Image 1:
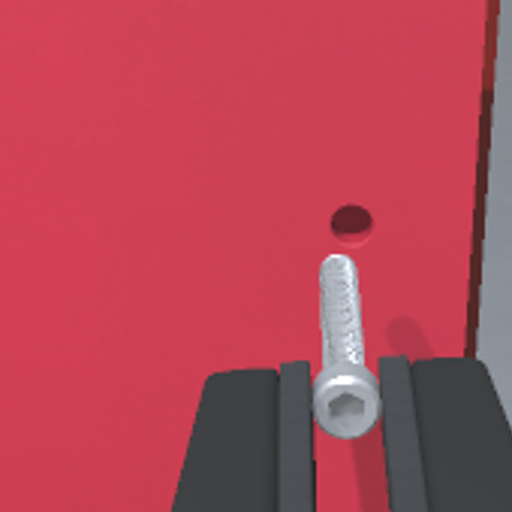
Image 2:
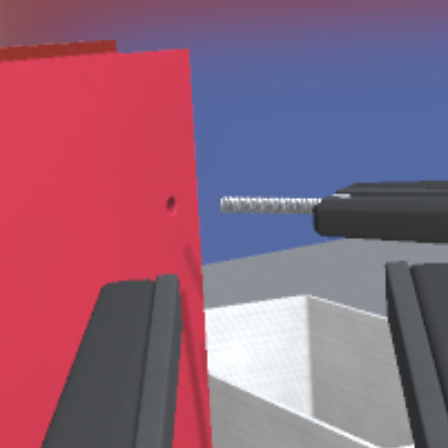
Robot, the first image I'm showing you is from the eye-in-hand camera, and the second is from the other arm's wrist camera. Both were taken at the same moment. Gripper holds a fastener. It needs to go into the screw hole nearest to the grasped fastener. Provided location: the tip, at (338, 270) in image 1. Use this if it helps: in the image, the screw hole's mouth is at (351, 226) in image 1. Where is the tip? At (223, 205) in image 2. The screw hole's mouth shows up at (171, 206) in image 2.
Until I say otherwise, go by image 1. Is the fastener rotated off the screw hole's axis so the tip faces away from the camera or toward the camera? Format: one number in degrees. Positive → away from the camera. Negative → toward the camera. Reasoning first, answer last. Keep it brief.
Tip at (338, 270)
20 mm back along its center line: (344, 379)
If it were straight, that would be at (334, 376)
The difference has a component of 1.9 px away from the camera
At about 13.26 px/mm, that's 1.9 / 13.26 = 0.1 mm
Its tail end leans asin(0.1 / 20) = 0° that way
So: 0

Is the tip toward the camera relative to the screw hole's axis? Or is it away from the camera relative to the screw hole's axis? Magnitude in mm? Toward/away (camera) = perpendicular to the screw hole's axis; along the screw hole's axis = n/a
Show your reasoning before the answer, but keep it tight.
Image 1: tip at (338, 270), screw hole at (351, 226)
Image 2: tip at (223, 205), screw hole at (171, 206)
Let g be the gap along the axis, d the offset away from image 1's camera, and s the offset to the right in image 1
s ≈ -1.0 mm
In image 1 it looks 3.5 mm out along the axis: 0.34 g + 0.94 d + 0.01 s = 3.5
In image 2 it looks 9.5 mm out along the axis: 0.86 g + 0.08 d + 0.51 s = 9.5
Solving: g = 11.7 mm, d = -0.5 mm
So: toward, 0.5 mm

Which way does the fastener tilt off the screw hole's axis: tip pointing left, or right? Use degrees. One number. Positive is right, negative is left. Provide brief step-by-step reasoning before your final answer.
Tip at (338, 270)
20 mm back along its center line: (344, 379)
If it were straight, that would be at (334, 376)
The difference has a component of 10.2 px right
At about 14.51 px/mm, that's 10.2 / 14.51 = 0.7 mm
Its tail end leans asin(0.7 / 20) = 2° that way, so its tip points left
So: -2

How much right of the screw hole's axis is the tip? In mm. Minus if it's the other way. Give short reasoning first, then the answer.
Tip at (338, 270), screw hole at (351, 226)
Gap along the axis ≈ 11.7 mm
Pushed straight in, it lands at (339, 219)
Its miss has a component of 12.2 px left
Scale that way ≈ 11.92 px/mm
Offset = 12.2 / 11.92 = 1.0 mm
So: -1.0
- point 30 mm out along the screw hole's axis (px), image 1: (349, 374)
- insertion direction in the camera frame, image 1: [0.09, -0.35, 0.93]
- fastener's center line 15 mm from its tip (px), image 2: (297, 206)
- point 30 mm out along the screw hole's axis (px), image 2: (315, 208)
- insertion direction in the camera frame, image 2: [-0.85, 0.00, 0.52]
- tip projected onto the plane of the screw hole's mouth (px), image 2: (168, 204)

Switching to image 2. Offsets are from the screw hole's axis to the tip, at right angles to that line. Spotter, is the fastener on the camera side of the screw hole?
Yes

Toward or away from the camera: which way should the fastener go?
Away from the camera
